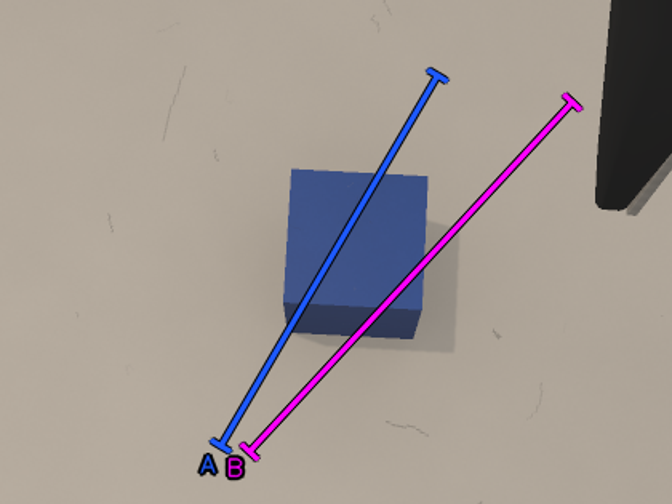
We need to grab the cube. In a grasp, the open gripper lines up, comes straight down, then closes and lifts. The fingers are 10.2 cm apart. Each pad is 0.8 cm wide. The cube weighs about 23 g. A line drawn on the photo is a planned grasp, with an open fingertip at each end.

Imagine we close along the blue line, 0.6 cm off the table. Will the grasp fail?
No.
